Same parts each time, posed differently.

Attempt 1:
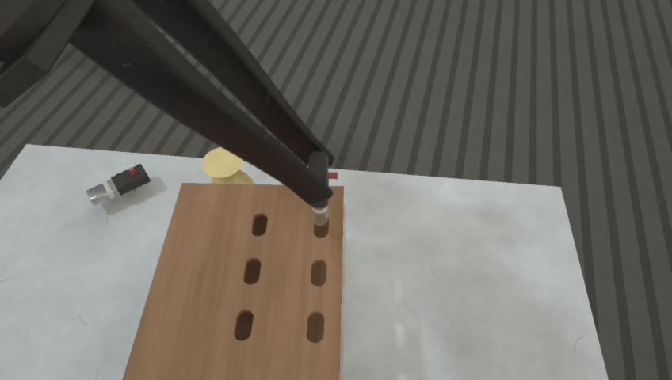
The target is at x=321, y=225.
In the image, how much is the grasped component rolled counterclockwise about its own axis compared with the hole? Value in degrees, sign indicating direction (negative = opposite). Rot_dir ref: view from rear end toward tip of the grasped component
0
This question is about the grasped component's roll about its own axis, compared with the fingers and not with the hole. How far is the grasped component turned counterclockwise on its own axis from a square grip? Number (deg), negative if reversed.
0
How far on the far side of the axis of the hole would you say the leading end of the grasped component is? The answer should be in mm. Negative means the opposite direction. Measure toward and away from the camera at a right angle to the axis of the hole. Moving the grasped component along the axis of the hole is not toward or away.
0.0
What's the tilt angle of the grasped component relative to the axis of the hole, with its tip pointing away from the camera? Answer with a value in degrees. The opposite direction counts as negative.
0
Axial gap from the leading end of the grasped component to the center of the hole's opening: 11.0 mm

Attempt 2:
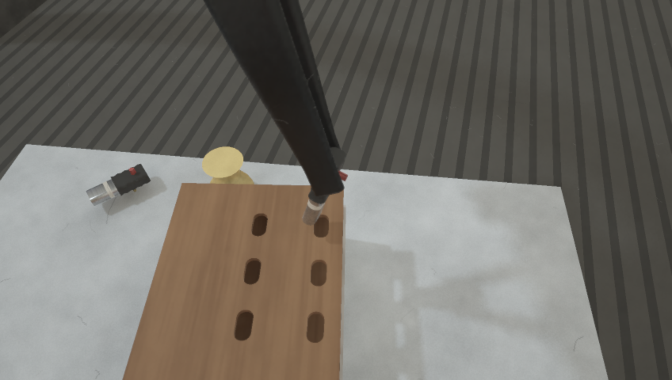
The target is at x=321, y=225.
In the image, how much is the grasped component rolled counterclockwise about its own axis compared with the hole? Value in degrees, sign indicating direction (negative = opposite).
-21
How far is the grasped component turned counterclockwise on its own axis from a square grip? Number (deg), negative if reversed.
-21
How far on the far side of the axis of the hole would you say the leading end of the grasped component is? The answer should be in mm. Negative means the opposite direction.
-2.0
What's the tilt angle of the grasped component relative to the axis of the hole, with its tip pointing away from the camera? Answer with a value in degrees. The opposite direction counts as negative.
-8
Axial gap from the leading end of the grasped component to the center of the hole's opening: 13.5 mm

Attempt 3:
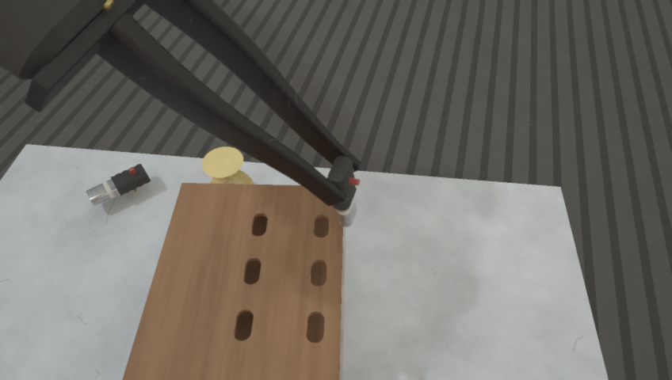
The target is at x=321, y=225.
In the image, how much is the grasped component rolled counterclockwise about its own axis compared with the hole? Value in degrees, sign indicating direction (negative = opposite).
-18
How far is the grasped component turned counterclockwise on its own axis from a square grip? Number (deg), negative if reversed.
0
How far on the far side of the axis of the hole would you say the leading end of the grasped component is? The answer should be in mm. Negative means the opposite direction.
4.6
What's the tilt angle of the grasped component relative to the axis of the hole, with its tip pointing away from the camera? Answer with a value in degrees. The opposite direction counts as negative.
0
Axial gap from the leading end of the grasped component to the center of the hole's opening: 2.2 mm

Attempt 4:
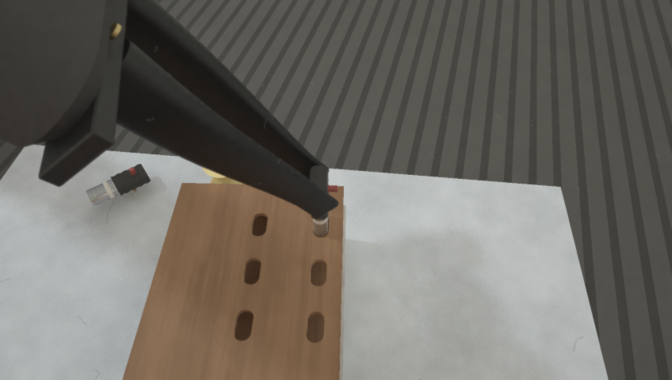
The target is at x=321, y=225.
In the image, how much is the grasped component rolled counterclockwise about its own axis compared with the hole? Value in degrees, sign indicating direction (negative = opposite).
0
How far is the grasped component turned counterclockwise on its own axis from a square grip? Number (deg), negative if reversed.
-15
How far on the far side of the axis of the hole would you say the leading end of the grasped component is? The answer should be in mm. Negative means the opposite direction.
0.2
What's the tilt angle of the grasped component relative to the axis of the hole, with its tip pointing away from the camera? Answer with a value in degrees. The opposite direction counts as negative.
0
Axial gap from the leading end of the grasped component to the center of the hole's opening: 0.2 mm

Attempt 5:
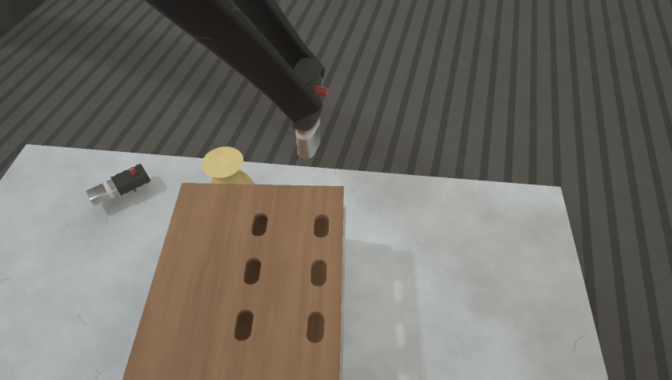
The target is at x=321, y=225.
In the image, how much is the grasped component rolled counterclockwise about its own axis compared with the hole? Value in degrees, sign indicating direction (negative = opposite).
-18
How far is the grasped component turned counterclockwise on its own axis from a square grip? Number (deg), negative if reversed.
-19
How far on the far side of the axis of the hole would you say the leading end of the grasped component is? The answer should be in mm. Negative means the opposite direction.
2.4
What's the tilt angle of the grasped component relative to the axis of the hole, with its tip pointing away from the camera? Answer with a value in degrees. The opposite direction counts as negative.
-1
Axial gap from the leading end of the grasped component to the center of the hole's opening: 63.7 mm

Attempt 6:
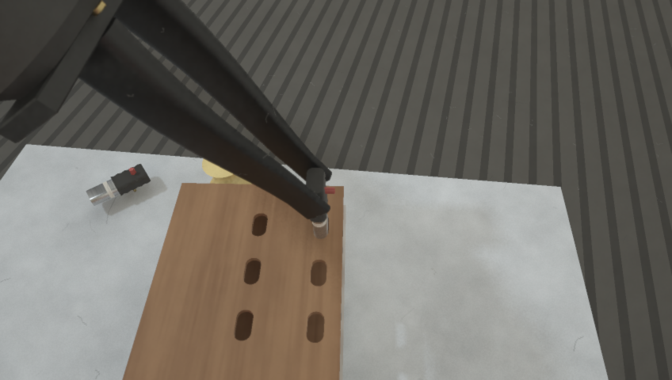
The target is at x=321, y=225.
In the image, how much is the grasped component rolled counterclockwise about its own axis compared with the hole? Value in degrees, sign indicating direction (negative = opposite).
0
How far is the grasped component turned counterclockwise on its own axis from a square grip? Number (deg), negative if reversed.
0
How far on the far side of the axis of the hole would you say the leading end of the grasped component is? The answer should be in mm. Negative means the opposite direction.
-2.0
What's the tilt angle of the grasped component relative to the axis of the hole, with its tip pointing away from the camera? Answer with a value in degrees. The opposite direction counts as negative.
-1
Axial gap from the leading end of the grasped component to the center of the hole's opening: 0.4 mm

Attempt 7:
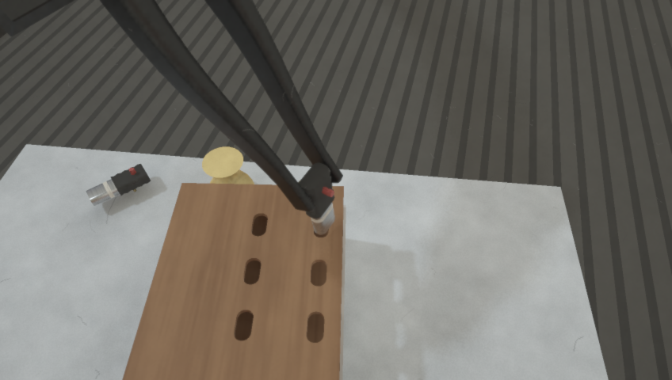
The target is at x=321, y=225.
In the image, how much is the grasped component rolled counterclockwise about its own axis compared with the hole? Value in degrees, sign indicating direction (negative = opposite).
-31
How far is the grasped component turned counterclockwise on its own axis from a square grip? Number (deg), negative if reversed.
5
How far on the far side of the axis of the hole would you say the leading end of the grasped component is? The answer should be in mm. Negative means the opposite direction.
-4.8
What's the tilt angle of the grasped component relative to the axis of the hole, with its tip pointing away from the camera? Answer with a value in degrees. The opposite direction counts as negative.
1
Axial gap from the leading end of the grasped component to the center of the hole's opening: 8.9 mm

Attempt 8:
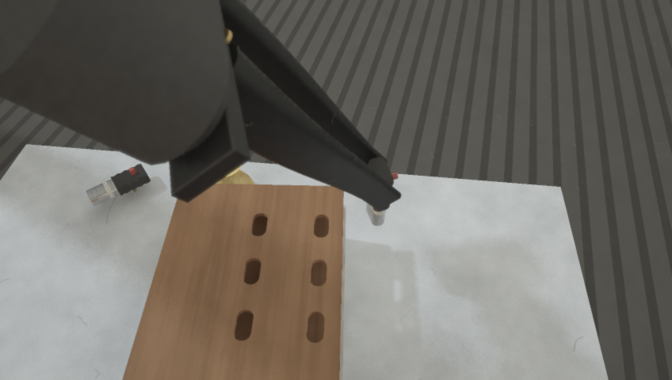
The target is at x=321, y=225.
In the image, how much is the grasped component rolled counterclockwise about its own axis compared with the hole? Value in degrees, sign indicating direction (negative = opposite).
20
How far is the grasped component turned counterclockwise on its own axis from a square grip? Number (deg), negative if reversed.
3
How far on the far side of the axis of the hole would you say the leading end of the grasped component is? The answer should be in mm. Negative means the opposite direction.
6.1
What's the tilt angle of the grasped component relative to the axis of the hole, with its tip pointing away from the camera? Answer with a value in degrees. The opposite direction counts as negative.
3
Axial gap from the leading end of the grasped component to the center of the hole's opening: 3.4 mm
